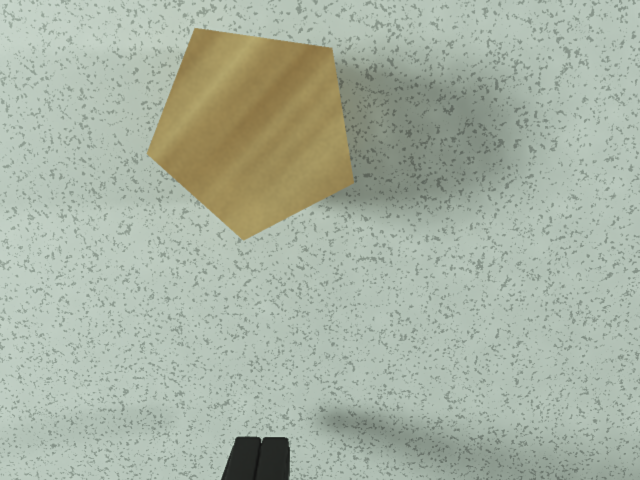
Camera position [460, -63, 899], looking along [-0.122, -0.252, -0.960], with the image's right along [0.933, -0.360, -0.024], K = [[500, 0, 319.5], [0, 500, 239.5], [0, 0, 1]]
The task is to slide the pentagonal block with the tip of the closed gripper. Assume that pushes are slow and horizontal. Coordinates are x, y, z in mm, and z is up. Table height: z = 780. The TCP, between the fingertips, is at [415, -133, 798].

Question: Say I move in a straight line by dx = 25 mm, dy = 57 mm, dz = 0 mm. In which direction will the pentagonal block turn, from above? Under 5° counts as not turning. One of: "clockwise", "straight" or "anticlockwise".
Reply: straight
